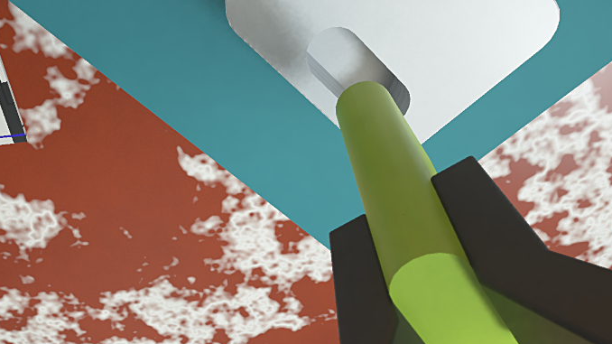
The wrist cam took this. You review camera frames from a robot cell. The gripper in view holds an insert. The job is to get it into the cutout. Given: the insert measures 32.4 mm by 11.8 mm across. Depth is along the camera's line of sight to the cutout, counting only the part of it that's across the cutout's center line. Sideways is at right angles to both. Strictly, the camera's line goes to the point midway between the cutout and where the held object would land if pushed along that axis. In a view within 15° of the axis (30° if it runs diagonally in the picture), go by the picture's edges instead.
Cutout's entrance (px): (359, 80)
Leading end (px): (386, 141)
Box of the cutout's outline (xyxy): [305, 27, 409, 127]
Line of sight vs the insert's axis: 31.9 degrees
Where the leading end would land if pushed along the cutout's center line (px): (356, 77)
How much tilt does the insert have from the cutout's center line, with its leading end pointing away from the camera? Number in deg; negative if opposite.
1.6
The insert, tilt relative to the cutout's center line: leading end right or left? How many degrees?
Right, 1.3 degrees
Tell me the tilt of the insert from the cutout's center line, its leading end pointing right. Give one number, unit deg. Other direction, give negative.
1.3
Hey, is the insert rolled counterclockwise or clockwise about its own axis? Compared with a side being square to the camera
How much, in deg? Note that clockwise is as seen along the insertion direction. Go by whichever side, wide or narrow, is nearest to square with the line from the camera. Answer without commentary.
Counterclockwise, 8.9 degrees
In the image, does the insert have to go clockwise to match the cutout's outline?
No.
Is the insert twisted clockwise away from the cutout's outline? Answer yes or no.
Yes
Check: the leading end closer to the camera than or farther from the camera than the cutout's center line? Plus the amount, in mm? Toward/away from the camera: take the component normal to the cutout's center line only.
Closer, 1 mm
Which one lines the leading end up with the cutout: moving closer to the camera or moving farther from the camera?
Farther
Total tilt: 2.1 degrees
